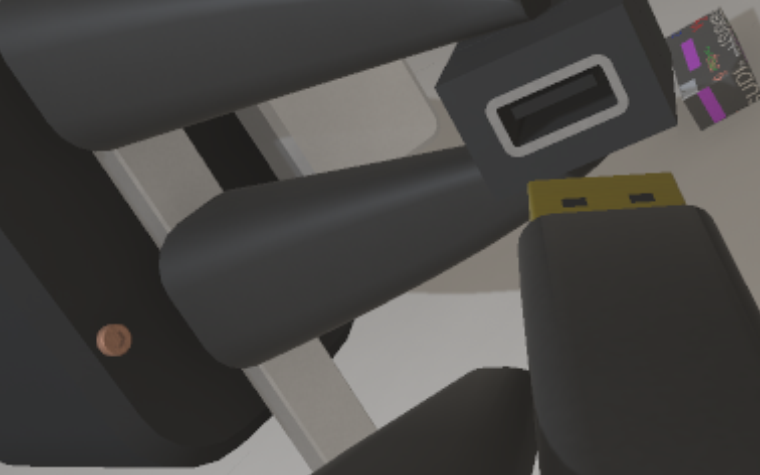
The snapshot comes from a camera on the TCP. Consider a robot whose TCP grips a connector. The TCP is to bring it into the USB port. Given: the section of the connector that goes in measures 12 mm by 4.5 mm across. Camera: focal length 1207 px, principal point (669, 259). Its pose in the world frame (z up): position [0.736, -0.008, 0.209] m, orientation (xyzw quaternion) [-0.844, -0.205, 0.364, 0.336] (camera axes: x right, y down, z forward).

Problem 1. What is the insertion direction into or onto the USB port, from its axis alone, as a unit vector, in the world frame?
[-0.74, 0.66, -0.14]
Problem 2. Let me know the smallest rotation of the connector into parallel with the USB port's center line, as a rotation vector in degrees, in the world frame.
[-1, -3, -7]
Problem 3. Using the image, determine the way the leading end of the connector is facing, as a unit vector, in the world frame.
[-0.82, 0.56, -0.10]
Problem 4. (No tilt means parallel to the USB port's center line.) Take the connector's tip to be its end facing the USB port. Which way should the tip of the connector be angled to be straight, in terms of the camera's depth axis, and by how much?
Toward the camera, 2°
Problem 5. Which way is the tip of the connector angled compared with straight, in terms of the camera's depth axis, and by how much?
Away from the camera, 2°
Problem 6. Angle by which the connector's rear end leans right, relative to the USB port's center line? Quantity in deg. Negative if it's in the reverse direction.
7
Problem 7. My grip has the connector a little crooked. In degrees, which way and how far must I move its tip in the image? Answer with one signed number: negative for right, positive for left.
-7°
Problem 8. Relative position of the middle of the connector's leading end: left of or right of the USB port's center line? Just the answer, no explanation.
Right
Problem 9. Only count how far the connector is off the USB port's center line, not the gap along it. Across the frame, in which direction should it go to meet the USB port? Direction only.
left
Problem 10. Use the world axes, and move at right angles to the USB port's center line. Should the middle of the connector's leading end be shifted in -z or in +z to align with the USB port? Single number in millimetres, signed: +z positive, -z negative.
1.3
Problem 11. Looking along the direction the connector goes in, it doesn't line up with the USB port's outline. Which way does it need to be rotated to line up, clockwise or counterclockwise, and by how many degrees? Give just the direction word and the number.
counterclockwise 23
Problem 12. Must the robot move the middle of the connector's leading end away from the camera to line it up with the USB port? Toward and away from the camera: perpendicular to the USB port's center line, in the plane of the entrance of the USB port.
Yes
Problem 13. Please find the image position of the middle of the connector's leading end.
(601, 200)
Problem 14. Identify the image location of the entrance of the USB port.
(557, 106)
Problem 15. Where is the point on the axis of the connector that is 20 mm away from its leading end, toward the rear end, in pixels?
(632, 306)
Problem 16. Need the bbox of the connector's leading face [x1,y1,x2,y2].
[527, 170, 672, 230]
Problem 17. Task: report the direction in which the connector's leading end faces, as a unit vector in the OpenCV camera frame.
[-0.16, -0.40, 0.90]
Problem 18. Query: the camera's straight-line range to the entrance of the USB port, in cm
12.9 cm
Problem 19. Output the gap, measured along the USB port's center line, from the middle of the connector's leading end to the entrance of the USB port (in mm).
30.0
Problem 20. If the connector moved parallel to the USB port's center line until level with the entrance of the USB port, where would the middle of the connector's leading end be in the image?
(609, 91)
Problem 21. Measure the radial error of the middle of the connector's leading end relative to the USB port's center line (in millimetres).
5.8
